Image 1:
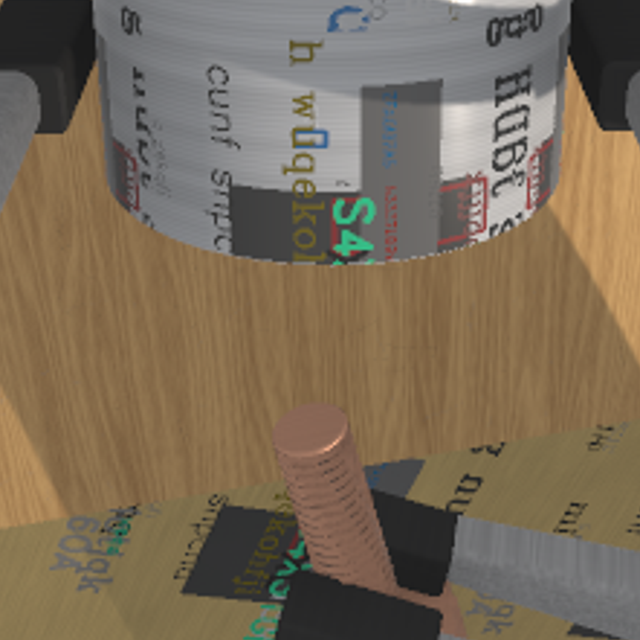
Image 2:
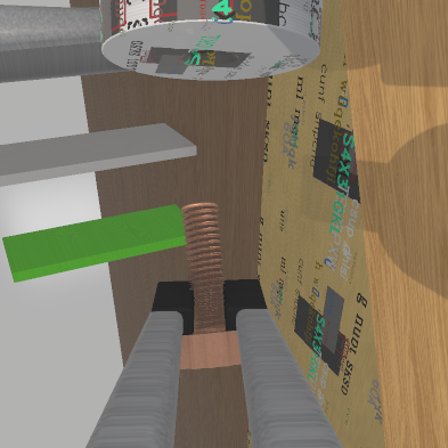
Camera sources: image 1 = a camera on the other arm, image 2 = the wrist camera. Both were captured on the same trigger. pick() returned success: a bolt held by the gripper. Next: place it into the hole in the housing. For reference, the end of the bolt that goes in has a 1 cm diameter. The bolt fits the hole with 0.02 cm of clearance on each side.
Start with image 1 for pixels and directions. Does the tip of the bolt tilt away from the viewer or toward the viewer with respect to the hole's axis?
Toward

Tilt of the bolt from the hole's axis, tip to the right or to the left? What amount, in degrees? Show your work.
Tip at [308, 426]
20 mm back along its center line: [346, 548]
If it were straight, that would be at [310, 558]
The difference has a component of 36.5 px to the right
At about 7.76 px/mm, that's 36.5 / 7.76 = 4.7 mm
Its rear end leans asin(4.7 / 20) = 14° that way, so its tip points to the left
Final answer: 14 degrees left

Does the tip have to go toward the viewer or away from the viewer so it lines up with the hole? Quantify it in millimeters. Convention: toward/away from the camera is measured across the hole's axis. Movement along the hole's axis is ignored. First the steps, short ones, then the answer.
Image 1: tip at [308, 426], hole at [320, 157]
Image 2: tip at [199, 206], hole at [210, 58]
Let g be the gap along the axis, d the offset away from image 1's camera, and s the offset to the right in image 1
s ≈ -1.7 mm
In image 1 it looks 32.9 mm out along the axis: 0.92 g - 0.4 d = 32.9
In image 2 it looks -2.5 mm across the axis (right is positive): 0.98 d + 0.22 s = -2.5
Solving: g = 34.8 mm, d = -2.2 mm
Final answer: 2.2 mm away

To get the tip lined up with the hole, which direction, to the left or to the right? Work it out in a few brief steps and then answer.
Tip at [308, 426], hole at [320, 157]
Gap along the axis ≈ 34.9 mm
Pushed straight in, it lands at [304, 165]
Its miss has a component of 15.3 px to the left
Scale that way ≈ 8.81 px/mm
Offset = 15.3 / 8.81 = 1.7 mm
Final answer: Right
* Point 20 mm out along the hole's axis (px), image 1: [321, 310]
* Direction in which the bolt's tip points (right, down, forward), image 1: [-0.25, -0.88, -0.41]
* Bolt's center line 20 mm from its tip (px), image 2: [207, 282]
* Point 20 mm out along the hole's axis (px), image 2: [209, 145]
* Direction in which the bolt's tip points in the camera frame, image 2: [-0.10, -0.99, -0.03]
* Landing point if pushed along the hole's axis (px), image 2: [199, 59]
